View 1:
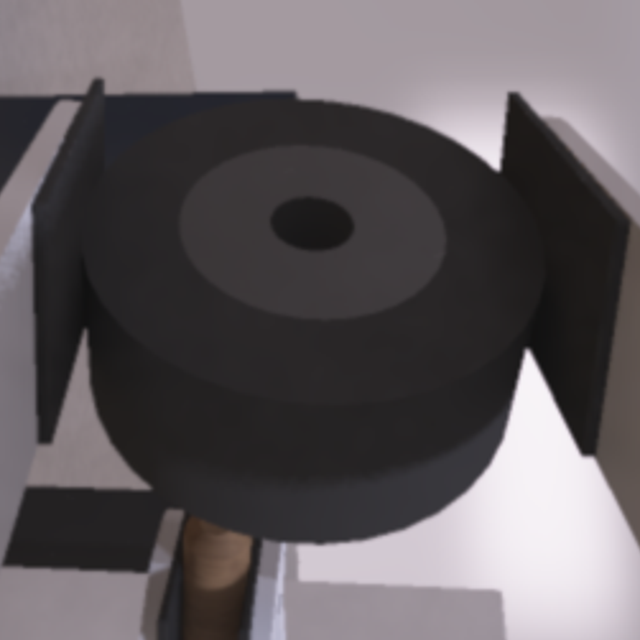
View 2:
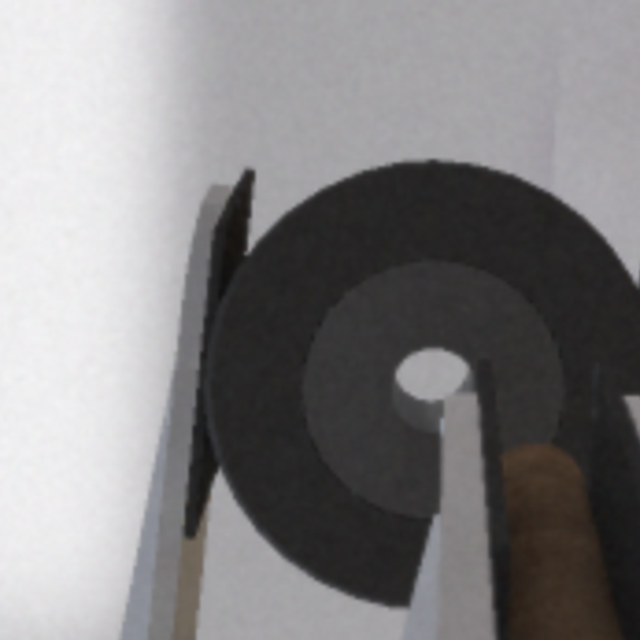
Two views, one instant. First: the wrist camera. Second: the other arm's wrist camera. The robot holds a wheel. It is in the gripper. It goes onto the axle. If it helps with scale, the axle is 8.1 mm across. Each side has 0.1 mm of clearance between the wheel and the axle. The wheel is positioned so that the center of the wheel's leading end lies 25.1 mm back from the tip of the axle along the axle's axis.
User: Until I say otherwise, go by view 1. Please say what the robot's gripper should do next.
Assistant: Tilt the wheel's rear end 8.9 deg away from the viewer, pivoting on its leading end. Shift the wheel 8.5 mm to the left and 1.0 mm away from the viewer. Then slide it straight on.
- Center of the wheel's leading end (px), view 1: (300, 359)
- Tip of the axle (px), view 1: (218, 520)
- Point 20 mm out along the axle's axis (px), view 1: (222, 386)
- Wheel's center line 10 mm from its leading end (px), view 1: (306, 292)
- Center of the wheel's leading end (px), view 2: (433, 390)
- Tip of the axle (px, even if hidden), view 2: (533, 481)
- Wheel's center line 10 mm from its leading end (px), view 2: (432, 376)
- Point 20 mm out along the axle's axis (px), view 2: (521, 405)
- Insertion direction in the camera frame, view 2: [0.02, 0.26, -0.97]
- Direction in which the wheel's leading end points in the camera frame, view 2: [0.04, 0.11, -0.99]
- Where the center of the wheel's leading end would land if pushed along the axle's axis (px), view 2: (431, 482)
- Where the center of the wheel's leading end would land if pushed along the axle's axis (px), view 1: (288, 531)
